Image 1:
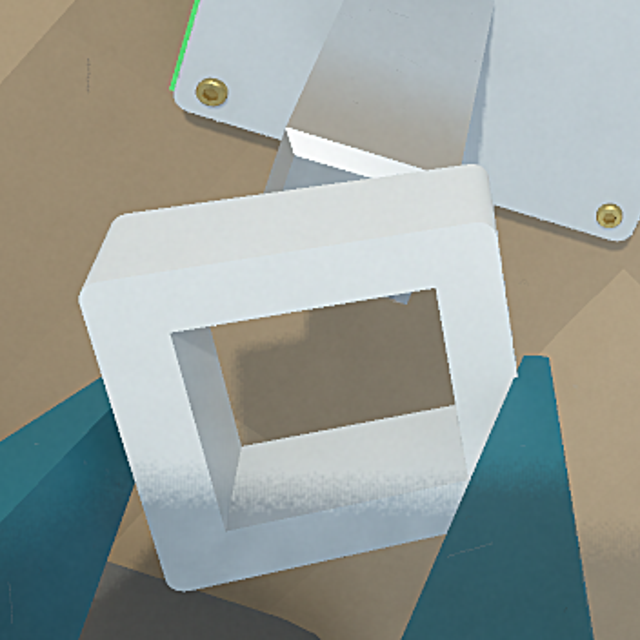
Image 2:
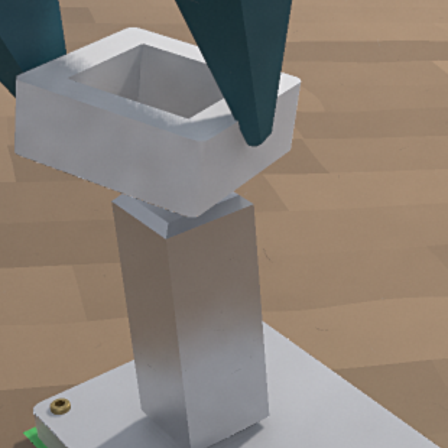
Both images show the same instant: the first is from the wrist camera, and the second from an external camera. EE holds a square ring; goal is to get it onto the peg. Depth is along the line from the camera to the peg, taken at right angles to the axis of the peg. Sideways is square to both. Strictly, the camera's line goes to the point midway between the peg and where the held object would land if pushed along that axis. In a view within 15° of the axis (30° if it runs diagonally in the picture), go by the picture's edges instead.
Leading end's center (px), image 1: (336, 336)
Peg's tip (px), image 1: (346, 229)
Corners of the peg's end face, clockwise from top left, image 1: (294, 154), (434, 197), (393, 298), (257, 262)
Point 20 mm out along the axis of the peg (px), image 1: (311, 335)
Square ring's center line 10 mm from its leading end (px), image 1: (331, 385)
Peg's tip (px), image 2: (181, 193)
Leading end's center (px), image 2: (157, 150)
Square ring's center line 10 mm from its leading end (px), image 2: (161, 102)
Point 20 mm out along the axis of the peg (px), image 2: (171, 101)
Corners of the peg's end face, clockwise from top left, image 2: (123, 192), (192, 167), (239, 194), (168, 222)
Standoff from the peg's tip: 12 mm
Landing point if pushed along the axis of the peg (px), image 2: (164, 208)
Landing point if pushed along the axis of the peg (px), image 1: (355, 271)
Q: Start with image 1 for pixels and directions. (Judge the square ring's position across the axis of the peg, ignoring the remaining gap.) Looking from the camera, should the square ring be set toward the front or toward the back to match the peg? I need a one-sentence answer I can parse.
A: It should be set toward the front.
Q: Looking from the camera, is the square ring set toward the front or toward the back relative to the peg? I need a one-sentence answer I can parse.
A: It is set toward the back.
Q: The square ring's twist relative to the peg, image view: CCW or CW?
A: CCW
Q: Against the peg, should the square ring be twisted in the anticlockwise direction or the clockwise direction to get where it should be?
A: clockwise
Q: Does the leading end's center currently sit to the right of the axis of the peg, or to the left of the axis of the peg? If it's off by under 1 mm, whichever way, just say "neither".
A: Right
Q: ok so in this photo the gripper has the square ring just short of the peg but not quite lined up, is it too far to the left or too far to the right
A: too far to the right
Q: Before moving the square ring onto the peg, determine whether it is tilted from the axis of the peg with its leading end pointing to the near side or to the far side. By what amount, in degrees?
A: Far side, 9.2°
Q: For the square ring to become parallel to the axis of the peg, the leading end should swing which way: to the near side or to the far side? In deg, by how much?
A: Near side, 9.2°
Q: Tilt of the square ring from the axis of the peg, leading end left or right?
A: Left
